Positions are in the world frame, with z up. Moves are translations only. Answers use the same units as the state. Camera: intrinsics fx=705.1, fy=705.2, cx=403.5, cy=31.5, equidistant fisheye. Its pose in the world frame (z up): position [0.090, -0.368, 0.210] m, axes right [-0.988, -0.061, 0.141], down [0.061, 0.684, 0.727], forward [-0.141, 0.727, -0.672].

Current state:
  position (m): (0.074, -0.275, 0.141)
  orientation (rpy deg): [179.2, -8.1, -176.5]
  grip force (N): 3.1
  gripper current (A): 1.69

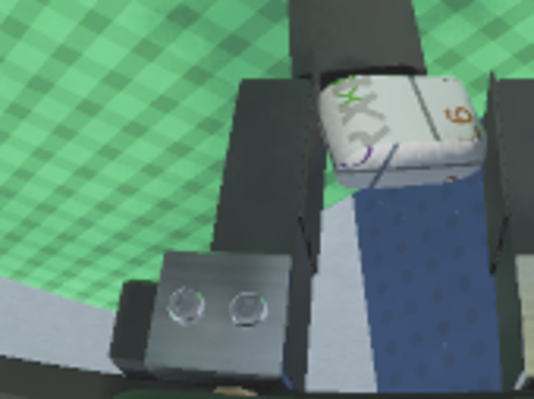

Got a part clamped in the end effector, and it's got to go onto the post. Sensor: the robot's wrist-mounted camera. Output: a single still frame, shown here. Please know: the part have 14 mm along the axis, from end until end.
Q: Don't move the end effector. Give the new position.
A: (0.074, -0.275, 0.141)

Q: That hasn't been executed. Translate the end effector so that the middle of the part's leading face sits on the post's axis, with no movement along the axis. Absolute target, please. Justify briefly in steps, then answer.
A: Now at (0.074, -0.275, 0.141)
Move by (0.005, 0.000, 0.000)
x: 0.074 + 0.005 = 0.079
y: -0.275 + 0.000 = -0.275
z: 0.141 + 0.000 = 0.141
Answer: (0.079, -0.275, 0.141)
